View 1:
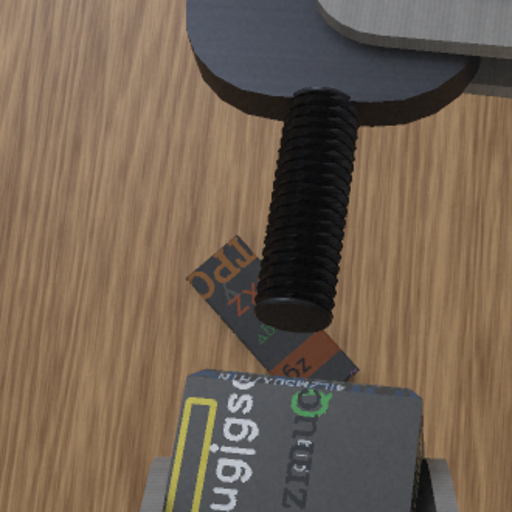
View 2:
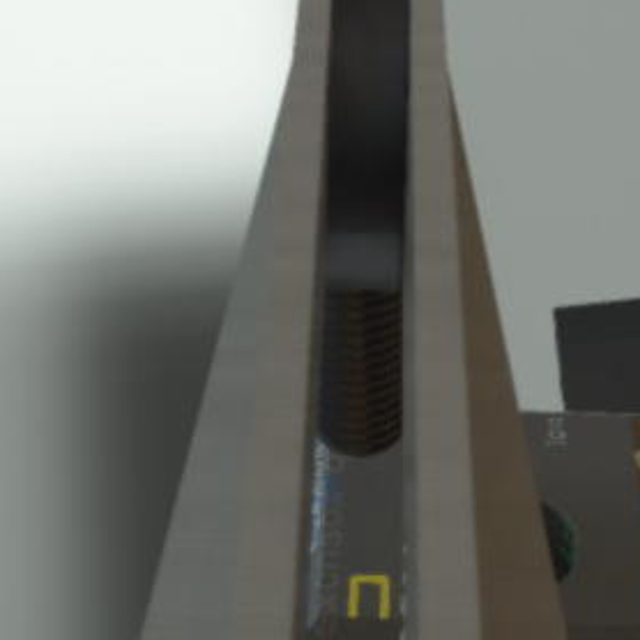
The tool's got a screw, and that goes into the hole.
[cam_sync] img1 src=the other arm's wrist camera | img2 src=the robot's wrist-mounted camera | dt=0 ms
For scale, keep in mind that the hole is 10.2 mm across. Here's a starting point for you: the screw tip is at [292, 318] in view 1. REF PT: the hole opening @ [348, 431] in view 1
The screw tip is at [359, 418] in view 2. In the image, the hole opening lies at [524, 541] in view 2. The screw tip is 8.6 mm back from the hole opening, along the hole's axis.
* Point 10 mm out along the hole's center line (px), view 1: [357, 360]
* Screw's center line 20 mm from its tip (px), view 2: [363, 268]

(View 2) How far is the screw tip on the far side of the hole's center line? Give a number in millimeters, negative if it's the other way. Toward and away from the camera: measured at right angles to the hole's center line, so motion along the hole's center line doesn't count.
5.9

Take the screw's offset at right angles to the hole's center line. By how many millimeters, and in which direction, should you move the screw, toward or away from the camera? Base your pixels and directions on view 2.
5.9 mm toward the camera
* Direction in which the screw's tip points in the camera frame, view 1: [-0.13, 0.93, -0.34]
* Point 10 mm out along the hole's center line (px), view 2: [531, 472]

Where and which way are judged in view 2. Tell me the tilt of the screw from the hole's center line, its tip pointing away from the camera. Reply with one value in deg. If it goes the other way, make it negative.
0

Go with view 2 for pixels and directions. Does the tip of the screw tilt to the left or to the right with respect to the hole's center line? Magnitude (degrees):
0°
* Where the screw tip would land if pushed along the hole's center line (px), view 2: [357, 476]

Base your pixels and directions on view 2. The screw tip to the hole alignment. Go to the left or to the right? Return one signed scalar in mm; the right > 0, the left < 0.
16.8
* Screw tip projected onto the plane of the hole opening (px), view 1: [282, 384]
